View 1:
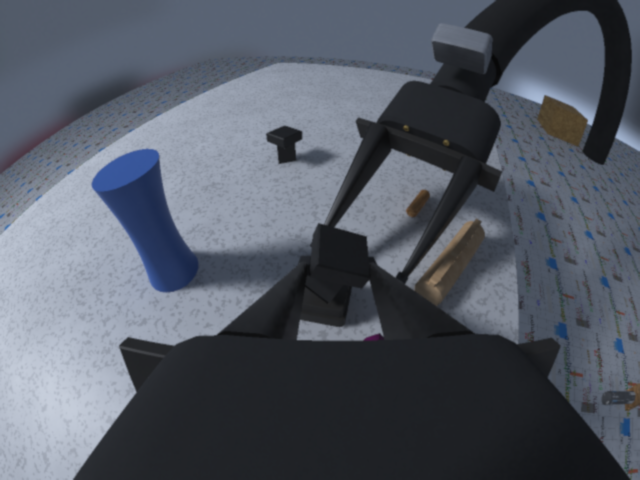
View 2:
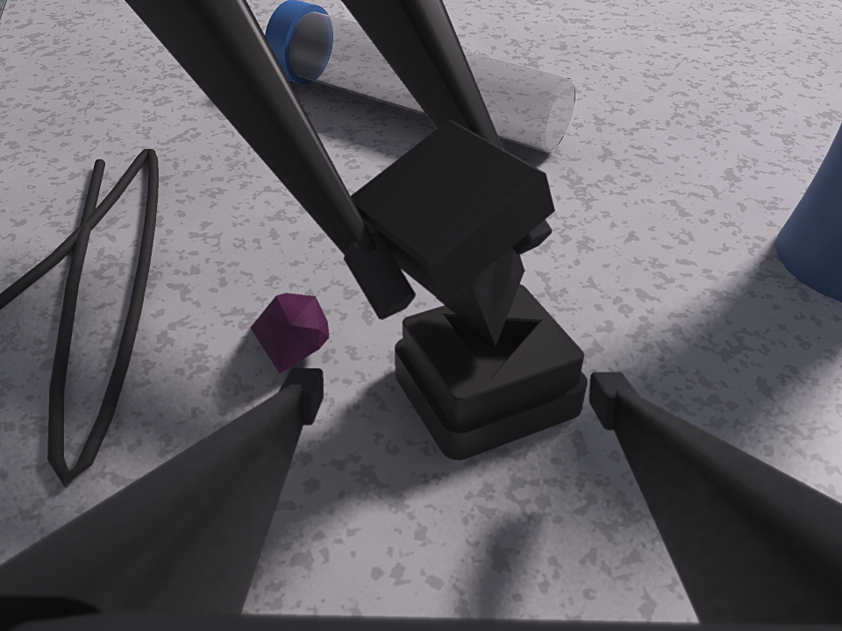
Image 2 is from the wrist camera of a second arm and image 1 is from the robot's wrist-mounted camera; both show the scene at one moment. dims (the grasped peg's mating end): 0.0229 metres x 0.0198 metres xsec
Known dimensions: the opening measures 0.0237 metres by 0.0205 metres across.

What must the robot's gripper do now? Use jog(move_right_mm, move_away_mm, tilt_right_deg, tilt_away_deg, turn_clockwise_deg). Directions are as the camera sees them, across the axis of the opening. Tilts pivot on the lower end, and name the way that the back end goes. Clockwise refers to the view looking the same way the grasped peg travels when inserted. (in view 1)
jog(0.9, 4.0, -20, 4, 11)
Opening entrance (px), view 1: (321, 287)
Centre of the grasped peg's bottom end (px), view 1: (320, 285)
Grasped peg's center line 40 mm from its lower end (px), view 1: (344, 248)
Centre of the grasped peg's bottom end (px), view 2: (485, 304)
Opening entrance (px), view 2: (491, 336)
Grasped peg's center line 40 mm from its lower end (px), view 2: (438, 185)
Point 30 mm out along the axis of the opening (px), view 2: (500, 236)
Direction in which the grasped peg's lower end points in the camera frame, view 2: [0.30, 0.60, 0.74]
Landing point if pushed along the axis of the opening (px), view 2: (483, 326)
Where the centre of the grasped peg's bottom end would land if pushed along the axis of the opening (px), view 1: (320, 292)
